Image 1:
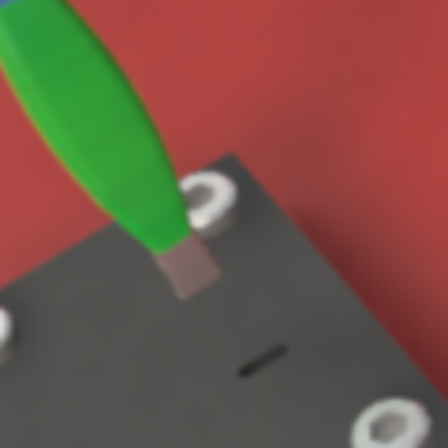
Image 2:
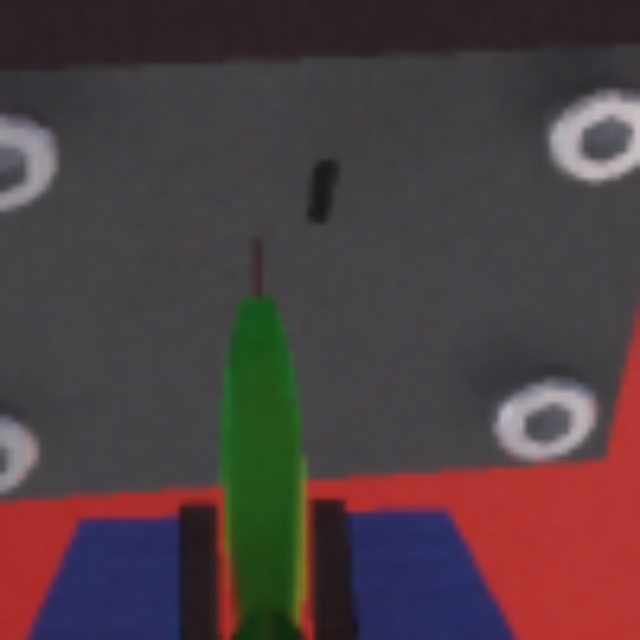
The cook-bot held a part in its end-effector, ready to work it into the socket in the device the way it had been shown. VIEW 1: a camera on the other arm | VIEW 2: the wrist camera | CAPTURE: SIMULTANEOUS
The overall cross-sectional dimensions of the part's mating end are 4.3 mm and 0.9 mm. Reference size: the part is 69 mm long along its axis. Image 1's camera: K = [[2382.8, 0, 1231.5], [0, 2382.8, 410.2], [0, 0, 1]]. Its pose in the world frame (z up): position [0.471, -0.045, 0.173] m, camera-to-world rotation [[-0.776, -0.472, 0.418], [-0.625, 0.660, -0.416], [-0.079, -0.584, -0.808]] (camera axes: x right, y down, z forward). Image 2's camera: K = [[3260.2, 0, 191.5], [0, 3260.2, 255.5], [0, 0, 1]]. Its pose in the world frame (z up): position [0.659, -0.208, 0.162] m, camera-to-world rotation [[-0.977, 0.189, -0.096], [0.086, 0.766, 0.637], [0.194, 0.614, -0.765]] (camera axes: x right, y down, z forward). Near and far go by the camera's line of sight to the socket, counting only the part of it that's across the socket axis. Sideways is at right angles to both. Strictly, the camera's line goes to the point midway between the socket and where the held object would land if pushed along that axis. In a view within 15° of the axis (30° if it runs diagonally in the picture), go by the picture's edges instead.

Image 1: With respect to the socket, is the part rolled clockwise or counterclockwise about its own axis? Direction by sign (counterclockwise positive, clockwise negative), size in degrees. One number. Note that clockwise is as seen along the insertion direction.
7
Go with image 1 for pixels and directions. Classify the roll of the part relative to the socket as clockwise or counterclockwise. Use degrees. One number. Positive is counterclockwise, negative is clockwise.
7
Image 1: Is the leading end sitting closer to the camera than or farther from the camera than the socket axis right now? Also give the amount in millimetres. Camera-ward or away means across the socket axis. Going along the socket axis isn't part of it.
farther, 5.5 mm
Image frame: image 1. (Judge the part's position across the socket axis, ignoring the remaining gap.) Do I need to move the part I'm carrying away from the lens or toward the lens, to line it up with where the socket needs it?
I need to move it toward the lens.
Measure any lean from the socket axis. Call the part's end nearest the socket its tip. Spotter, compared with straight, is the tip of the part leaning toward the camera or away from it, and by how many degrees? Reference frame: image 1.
Toward the camera, 11°
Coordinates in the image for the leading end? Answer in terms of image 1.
[202, 285]
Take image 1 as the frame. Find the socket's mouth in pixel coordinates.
[262, 360]
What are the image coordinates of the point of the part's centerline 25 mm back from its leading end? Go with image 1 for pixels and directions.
[56, 60]
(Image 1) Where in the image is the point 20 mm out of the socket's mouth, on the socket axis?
[165, 216]
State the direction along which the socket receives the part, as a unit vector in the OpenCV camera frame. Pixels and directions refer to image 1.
[0.08, 0.58, 0.81]
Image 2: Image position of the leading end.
[255, 264]
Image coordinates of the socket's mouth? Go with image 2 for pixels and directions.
[322, 192]
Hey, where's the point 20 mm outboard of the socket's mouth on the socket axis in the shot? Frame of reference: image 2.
[401, 403]
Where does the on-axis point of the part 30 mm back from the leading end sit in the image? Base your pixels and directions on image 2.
[266, 604]
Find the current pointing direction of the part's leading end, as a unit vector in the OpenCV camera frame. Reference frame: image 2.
[0.00, -0.59, 0.81]
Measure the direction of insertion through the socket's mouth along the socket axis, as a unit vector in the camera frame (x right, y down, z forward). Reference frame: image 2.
[-0.19, -0.61, 0.77]
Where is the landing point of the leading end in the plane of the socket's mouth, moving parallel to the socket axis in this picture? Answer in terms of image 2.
[234, 201]
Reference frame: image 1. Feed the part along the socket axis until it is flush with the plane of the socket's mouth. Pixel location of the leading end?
[231, 328]
